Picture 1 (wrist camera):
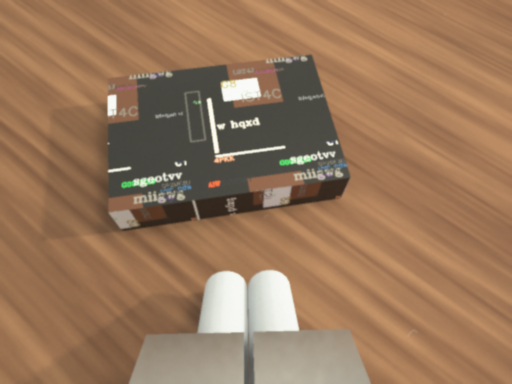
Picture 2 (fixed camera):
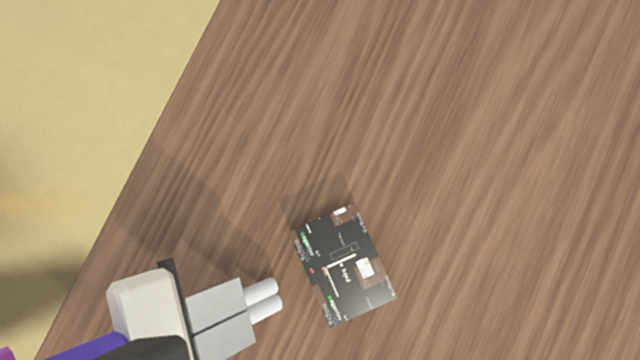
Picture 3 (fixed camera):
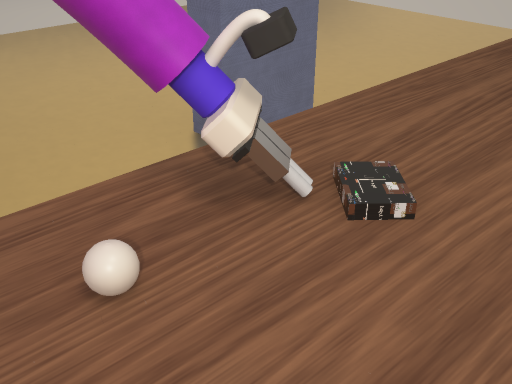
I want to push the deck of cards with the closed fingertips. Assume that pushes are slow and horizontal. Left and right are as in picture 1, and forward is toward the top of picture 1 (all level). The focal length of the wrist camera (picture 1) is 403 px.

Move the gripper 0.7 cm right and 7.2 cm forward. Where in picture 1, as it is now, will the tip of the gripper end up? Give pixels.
(265, 116)

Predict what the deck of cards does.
It slides, and turns counterclockwise by about 20° (seen from above).
